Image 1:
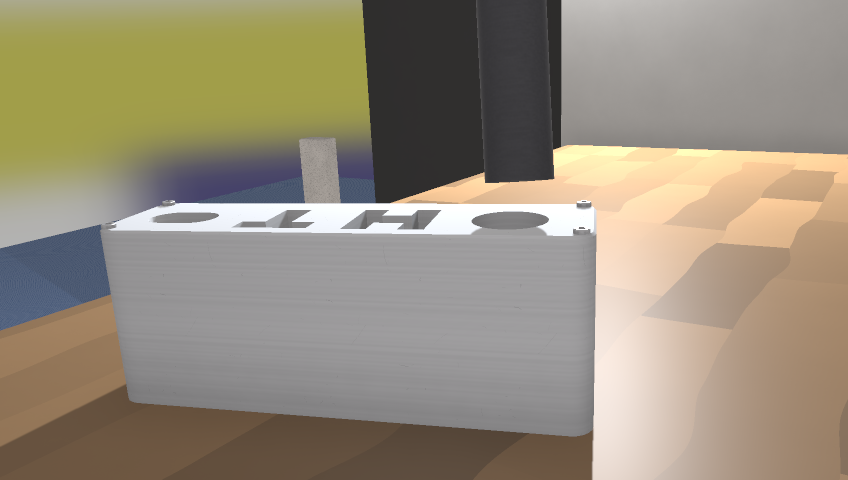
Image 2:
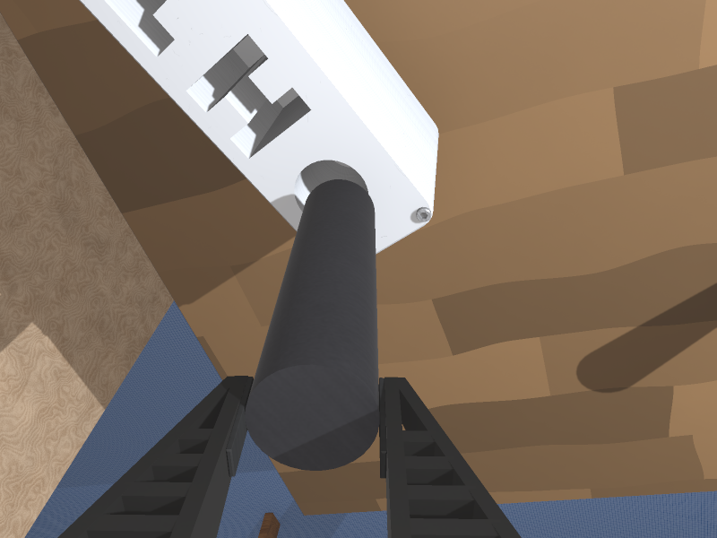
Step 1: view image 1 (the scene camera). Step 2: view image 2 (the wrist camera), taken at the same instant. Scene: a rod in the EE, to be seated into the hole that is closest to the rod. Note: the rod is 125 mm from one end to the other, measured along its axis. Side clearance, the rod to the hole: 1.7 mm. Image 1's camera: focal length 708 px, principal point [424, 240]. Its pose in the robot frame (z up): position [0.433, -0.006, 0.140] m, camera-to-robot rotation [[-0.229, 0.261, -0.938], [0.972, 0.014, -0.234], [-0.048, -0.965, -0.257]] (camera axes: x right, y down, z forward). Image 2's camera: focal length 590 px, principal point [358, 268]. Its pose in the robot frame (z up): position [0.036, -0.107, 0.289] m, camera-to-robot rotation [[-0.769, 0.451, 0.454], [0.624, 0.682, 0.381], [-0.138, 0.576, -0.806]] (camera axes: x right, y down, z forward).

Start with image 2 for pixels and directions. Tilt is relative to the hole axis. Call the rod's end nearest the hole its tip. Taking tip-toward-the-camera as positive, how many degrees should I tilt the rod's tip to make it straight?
11 degrees
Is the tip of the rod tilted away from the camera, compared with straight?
Yes
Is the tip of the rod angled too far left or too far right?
Too far left
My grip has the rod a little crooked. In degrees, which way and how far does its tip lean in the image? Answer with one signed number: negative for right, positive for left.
4°
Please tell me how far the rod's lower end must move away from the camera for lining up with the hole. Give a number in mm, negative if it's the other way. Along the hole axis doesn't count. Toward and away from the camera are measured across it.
2
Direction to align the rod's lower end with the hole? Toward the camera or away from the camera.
Away
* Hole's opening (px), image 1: [509, 220]
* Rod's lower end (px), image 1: [519, 181]
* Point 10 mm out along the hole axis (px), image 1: [509, 196]
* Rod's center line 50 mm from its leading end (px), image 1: [513, 60]
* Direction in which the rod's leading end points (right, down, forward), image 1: [0.05, 1.00, 0.05]
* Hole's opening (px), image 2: [331, 194]
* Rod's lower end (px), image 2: [339, 213]
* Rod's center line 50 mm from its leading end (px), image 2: [332, 267]
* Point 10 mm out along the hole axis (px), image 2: [327, 206]
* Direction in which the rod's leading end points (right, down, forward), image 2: [0.02, -0.44, 0.90]
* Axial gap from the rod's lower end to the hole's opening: 16 mm
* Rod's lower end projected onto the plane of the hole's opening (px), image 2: [345, 195]
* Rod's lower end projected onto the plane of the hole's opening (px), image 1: [519, 217]
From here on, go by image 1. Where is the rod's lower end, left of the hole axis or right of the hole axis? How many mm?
Right, 4 mm
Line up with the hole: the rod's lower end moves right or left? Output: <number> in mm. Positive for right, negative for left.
-4
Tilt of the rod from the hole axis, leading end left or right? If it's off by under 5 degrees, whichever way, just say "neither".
neither
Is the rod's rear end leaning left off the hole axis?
Yes
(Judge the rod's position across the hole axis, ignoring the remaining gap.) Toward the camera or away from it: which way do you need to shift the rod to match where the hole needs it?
Toward
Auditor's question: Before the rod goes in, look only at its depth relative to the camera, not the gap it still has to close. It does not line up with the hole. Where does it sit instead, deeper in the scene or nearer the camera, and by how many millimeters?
Deeper in the scene, 4 mm
